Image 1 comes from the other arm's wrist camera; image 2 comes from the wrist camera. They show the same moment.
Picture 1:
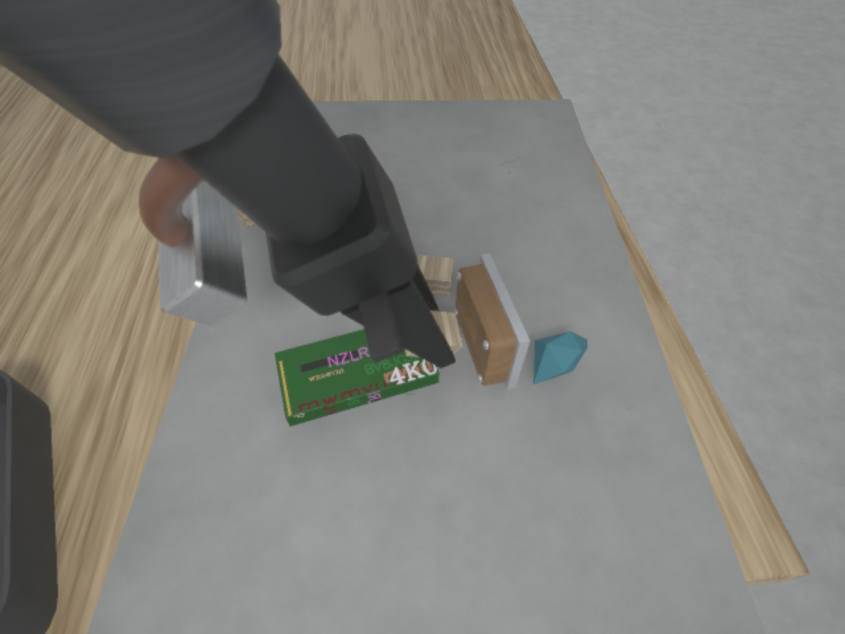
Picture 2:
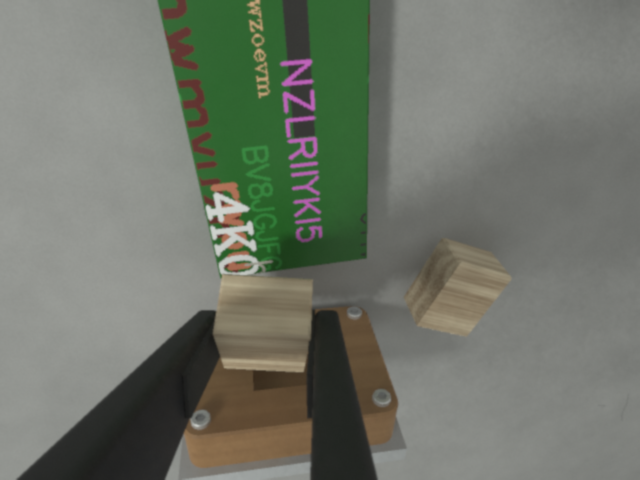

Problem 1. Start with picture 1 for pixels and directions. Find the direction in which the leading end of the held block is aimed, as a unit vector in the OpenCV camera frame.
[0.88, 0.08, 0.46]
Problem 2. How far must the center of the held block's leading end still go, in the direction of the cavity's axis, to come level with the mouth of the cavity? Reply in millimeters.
14.2 mm
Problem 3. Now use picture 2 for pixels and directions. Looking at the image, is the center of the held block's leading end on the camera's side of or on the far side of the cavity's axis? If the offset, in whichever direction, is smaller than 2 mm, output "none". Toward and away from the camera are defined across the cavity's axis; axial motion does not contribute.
Camera's side
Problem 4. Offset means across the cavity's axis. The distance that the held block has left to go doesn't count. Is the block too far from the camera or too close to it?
Too close to the camera, by 3.0 mm.
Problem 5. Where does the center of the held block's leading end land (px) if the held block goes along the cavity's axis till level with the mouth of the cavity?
(268, 374)
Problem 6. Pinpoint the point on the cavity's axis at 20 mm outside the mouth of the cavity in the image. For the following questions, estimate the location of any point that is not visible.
(288, 323)
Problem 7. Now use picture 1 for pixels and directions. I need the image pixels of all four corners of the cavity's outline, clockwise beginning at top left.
(466, 302), (477, 332), (475, 347), (464, 317)
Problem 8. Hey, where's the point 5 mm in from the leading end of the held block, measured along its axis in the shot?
(446, 335)
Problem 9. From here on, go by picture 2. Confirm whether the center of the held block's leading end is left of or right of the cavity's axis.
Left
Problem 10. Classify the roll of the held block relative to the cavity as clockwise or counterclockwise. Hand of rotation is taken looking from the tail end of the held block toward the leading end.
Clockwise
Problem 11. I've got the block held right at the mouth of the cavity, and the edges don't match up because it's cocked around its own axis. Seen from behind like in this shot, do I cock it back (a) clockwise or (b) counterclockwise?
b
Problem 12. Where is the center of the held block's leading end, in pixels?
(266, 344)
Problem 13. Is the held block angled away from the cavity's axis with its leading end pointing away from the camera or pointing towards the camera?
Away
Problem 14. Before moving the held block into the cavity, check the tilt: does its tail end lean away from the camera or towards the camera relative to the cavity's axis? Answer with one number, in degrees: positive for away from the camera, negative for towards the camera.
-25
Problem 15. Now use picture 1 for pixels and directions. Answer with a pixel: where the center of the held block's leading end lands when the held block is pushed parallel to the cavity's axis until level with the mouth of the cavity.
(474, 331)
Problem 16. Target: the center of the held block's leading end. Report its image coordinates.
(453, 335)
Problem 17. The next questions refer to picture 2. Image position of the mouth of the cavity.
(289, 365)
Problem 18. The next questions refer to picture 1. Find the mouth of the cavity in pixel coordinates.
(470, 324)
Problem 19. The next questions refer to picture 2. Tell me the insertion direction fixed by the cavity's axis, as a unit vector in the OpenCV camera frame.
[-0.03, 0.83, 0.56]
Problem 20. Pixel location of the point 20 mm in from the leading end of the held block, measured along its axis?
(265, 321)
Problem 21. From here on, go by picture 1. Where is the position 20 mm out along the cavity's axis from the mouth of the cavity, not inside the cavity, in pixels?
(441, 330)
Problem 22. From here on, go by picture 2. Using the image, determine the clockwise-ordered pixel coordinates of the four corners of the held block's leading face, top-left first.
(233, 319), (303, 323), (300, 370), (227, 366)
